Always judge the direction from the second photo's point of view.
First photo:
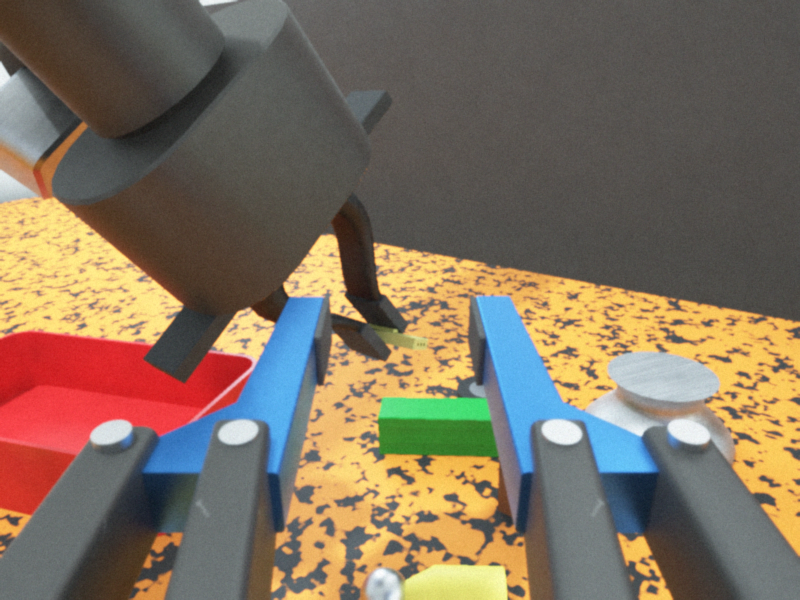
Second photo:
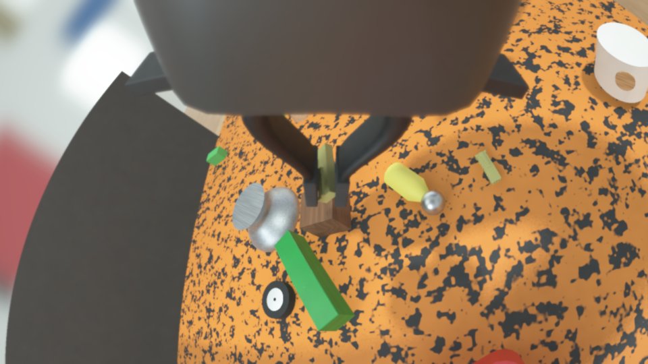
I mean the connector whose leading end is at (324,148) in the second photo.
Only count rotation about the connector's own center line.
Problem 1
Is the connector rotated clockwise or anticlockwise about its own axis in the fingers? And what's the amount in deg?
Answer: 31° clockwise
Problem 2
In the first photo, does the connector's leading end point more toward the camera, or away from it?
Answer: toward
